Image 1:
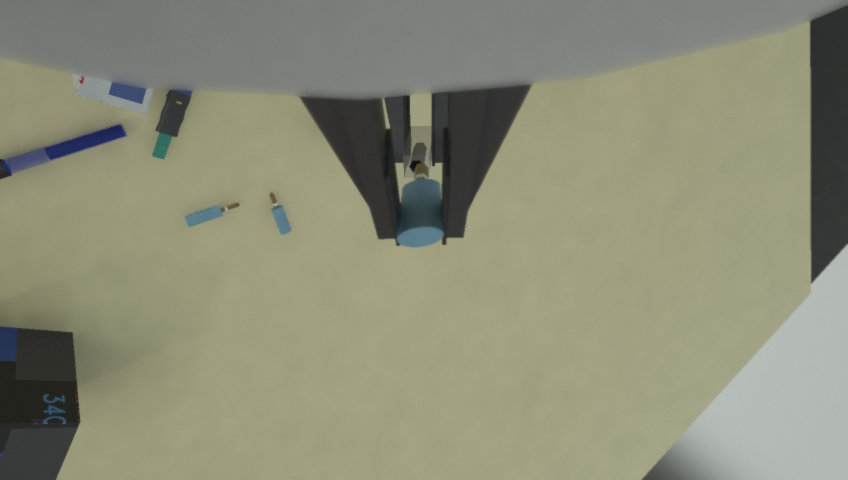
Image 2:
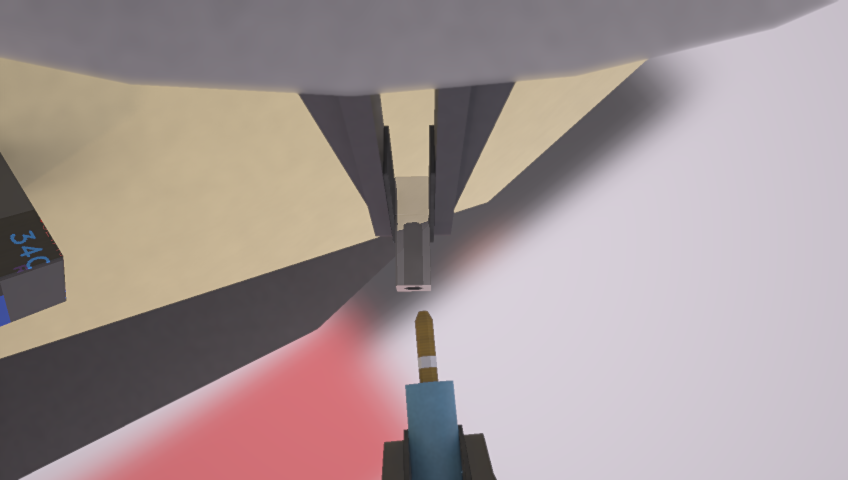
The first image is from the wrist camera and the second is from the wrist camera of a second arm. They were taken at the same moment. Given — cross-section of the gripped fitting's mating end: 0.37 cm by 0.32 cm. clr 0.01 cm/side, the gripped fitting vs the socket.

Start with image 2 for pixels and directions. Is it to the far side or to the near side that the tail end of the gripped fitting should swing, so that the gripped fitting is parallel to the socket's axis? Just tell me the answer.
far side
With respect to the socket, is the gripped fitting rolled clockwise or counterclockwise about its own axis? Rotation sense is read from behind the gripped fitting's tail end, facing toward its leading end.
counterclockwise
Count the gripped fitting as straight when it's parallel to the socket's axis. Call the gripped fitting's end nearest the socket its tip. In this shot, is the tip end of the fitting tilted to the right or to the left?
It's tilted to the left.
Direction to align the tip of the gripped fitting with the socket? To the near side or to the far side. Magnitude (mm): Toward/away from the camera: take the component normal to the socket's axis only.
2.3 mm to the far side
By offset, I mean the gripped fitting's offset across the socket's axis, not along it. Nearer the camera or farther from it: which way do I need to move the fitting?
Farther from it.
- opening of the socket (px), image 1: [416, 166]
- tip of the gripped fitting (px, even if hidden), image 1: [421, 166]
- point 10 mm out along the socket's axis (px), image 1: [413, 182]
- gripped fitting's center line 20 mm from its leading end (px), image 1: [420, 198]
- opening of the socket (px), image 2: [413, 288]
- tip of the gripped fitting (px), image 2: [422, 311]
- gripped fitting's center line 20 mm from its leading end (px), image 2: [431, 415]
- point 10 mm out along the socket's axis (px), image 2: [414, 336]
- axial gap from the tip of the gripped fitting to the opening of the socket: 5.2 mm
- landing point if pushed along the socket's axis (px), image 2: [422, 286]
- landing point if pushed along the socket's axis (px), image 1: [422, 158]
